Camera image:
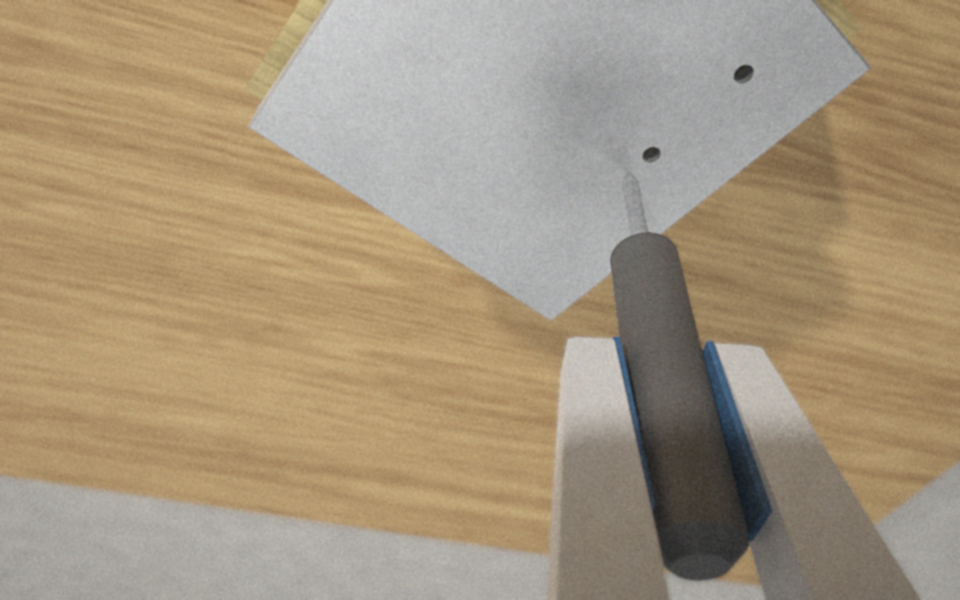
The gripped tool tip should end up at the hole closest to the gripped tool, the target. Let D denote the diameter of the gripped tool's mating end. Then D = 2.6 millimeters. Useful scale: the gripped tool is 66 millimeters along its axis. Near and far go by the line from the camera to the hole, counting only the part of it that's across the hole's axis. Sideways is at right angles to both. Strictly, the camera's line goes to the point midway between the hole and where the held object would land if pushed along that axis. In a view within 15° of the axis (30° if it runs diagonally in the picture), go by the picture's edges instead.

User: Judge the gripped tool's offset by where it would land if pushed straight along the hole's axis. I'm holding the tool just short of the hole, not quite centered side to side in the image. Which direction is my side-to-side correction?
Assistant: Rightward.
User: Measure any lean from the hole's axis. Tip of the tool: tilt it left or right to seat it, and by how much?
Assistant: Left by 3°
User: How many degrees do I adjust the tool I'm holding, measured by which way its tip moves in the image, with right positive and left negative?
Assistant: -3°
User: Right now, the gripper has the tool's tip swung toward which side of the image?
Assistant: Right
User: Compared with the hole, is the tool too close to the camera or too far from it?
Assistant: Too far
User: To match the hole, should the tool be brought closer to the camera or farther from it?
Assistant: Closer
